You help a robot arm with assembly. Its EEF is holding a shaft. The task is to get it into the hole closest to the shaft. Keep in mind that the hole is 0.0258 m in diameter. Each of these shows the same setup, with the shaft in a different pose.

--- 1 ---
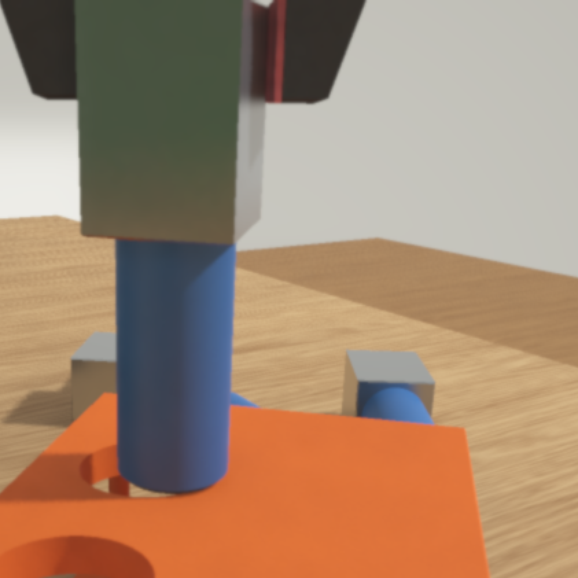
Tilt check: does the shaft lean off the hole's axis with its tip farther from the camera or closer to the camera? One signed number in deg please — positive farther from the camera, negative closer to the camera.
2

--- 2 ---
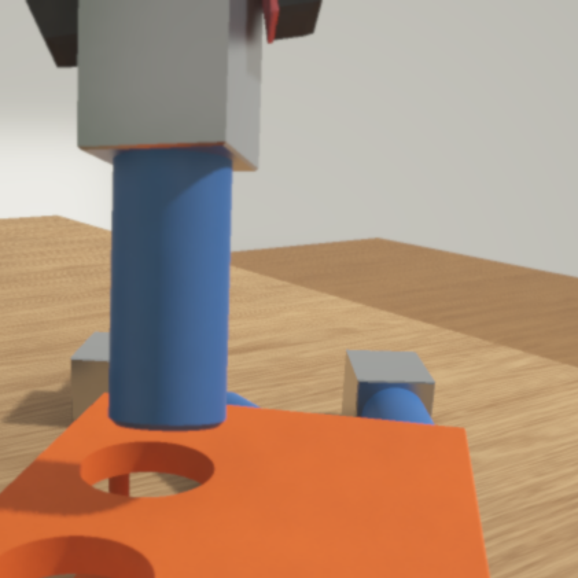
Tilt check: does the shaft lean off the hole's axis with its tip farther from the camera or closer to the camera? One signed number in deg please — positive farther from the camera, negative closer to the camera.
-14
